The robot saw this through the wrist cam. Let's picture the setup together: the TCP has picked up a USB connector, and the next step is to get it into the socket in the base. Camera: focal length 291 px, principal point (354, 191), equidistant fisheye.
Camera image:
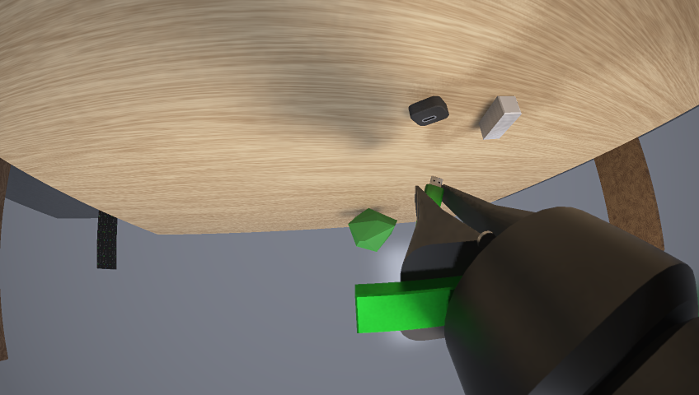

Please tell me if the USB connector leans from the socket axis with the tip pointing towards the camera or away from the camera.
away
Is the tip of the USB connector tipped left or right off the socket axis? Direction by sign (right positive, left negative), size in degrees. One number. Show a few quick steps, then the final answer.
Tip at (437, 177)
10 mm back along its center line: (433, 191)
If it were straight, that would be at (439, 192)
The difference has a component of 5.7 px left
At about 1.52 px/mm, that's 5.7 / 1.52 = 3.8 mm
Its rear end leans asin(3.8 / 10) = 22° that way, so its tip points right
Final answer: 22
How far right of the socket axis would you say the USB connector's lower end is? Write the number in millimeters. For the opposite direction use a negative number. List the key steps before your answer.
Tip at (437, 177), socket at (429, 118)
Gap along the axis ≈ 41.7 mm
Pushed straight in, it lands at (425, 121)
Its miss has a component of 4.3 px left
Scale that way ≈ 1.41 px/mm
Offset = 4.3 / 1.41 = 3.0 mm
Final answer: -3.0
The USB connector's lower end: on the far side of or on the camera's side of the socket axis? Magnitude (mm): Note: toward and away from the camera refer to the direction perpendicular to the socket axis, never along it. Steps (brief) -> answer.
Tip at (437, 177), socket at (429, 118)
Gap along the axis ≈ 41.7 mm
Pushed straight in, it lands at (425, 121)
Its miss has a component of 2.3 px away from the camera
Scale that way ≈ 0.63 px/mm
Offset = 2.3 / 0.63 = 3.7 mm
Final answer: 3.7 mm to the far side
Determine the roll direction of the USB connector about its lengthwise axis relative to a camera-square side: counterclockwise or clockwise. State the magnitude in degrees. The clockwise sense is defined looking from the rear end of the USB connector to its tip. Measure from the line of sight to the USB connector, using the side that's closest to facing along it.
Unclear from this view: somewhere between 36 degrees clockwise and 2 degrees counterclockwise. I'd look again from closer, or from another side.
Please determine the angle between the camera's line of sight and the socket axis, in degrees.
63
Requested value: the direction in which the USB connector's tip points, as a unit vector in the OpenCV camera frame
[0.31, -0.91, 0.28]
